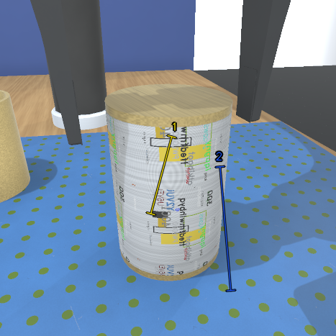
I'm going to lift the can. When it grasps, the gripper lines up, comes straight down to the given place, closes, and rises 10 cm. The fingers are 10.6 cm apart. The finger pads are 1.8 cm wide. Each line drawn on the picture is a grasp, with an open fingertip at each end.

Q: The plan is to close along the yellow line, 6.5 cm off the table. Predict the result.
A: It's held firmly, and lifts cleanly.
